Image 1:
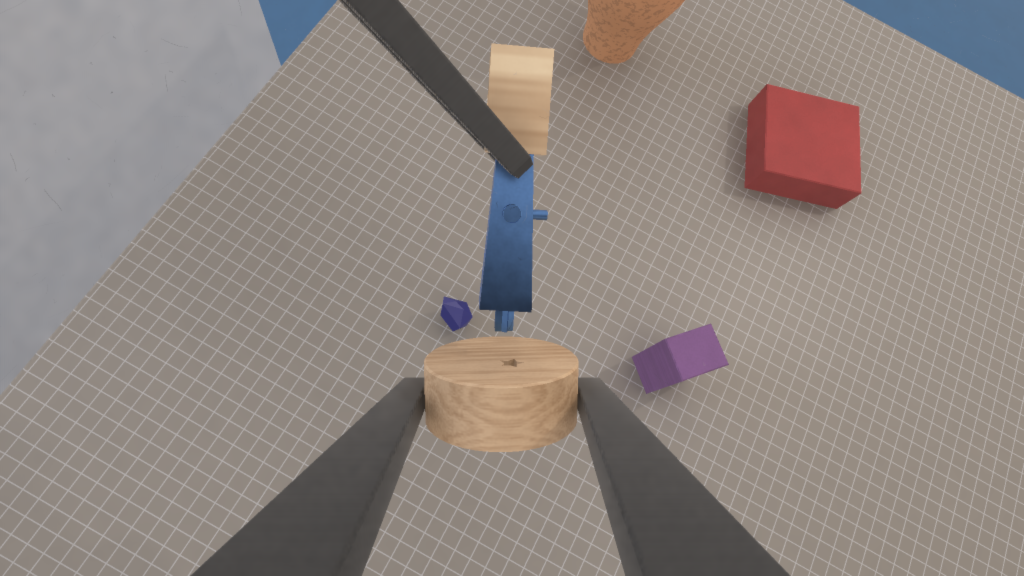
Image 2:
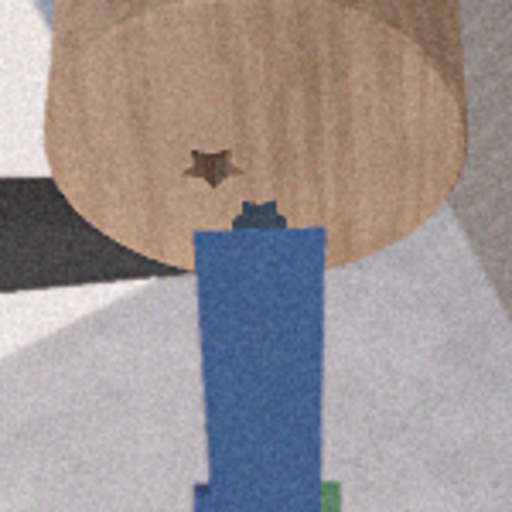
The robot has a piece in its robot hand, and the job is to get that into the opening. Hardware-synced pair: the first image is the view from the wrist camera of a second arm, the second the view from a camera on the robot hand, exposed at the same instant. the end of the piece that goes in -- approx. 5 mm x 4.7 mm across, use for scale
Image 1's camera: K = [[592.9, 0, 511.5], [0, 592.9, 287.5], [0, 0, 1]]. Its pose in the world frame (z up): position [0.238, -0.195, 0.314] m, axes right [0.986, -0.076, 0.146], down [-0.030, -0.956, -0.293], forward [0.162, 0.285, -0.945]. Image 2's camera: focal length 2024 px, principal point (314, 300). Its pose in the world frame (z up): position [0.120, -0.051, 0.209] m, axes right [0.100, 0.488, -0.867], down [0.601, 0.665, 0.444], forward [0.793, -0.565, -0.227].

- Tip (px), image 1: (502, 330)
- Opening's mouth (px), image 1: (511, 362)
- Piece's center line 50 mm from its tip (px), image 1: (516, 127)
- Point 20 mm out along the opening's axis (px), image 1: (511, 284)
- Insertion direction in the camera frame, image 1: [0.00, 0.98, 0.21]
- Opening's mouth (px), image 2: (212, 167)
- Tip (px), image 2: (259, 213)
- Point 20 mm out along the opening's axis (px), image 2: (208, 340)
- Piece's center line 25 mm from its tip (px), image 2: (265, 455)
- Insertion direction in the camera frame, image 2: [-0.01, -0.80, 0.60]
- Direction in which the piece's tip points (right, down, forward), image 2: [-0.03, -0.83, 0.55]
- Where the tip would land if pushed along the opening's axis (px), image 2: (259, 153)
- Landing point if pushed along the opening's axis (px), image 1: (502, 357)
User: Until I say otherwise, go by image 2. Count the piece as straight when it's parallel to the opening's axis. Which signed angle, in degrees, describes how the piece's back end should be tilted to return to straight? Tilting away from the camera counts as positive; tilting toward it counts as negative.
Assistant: -3.7°
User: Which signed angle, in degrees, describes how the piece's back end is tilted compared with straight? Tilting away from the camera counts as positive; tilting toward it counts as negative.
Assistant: +3.7°
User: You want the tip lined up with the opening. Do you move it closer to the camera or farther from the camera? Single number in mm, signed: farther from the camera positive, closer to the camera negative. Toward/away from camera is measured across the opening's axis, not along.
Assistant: 2.1
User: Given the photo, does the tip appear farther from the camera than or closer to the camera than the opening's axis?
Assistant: Closer
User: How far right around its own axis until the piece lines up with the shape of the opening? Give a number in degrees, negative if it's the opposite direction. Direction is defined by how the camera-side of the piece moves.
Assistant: -1.2
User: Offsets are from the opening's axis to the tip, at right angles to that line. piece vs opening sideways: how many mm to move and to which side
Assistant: 4.3 mm, left
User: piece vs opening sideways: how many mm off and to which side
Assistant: 4.3 mm, right
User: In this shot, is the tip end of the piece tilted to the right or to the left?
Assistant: It's tilted to the left.
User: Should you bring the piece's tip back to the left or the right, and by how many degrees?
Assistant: The right, 1.6°
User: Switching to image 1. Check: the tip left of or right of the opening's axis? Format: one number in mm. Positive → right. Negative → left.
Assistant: -2.2
